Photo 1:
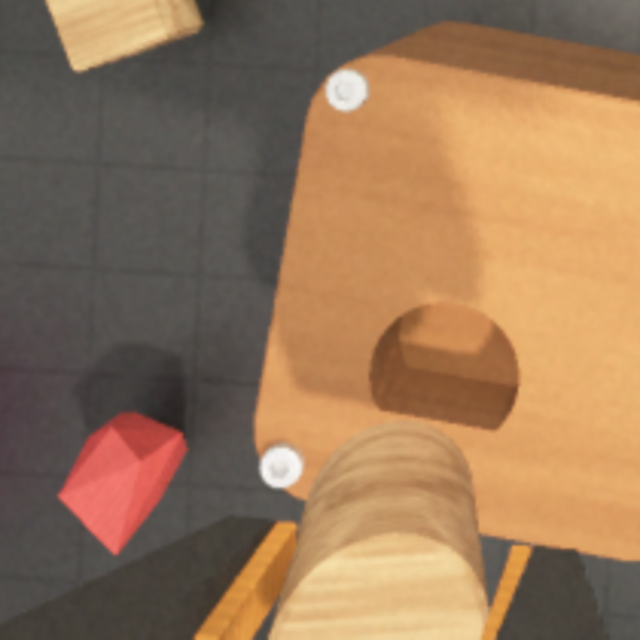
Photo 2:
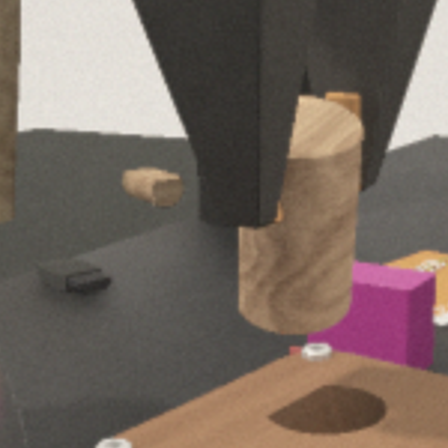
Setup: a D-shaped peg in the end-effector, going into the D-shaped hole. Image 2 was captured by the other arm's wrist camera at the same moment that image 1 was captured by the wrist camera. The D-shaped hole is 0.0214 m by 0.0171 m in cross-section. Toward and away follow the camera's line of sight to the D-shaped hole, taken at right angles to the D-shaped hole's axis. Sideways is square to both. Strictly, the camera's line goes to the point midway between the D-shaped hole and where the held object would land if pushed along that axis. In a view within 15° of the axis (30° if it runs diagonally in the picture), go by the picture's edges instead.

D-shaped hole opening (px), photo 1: [444, 376]
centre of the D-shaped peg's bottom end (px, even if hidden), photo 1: [391, 504]
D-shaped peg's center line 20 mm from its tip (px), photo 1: [385, 581]
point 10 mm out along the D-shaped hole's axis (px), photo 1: [422, 413]
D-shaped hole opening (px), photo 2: [326, 408]
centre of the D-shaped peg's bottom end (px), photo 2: [293, 301]
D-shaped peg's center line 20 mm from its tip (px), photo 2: [296, 203]
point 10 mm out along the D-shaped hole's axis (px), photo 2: [326, 355]
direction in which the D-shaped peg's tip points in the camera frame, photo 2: [-0.01, 0.86, 0.51]
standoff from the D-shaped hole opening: 18.5 mm
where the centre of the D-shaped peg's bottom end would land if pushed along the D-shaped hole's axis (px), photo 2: [293, 399]
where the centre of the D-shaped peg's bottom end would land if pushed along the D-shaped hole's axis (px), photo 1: [436, 424]
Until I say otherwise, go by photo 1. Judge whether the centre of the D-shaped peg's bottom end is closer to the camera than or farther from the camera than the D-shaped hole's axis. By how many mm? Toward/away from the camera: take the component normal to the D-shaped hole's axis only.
6.5 mm farther
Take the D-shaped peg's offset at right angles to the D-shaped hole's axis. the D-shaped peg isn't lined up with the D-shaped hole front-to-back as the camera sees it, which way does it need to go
forward, toward the camera
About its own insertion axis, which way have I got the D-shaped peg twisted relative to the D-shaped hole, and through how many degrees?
Counterclockwise, through 5 degrees.
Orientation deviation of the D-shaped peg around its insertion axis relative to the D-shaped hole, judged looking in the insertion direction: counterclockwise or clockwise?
counterclockwise
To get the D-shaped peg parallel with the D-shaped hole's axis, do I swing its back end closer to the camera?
no
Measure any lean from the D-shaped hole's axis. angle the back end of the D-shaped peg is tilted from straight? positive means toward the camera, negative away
+18°
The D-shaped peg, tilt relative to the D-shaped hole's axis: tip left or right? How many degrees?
10° left
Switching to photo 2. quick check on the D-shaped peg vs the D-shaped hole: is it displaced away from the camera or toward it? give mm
away from the camera, 4.0 mm
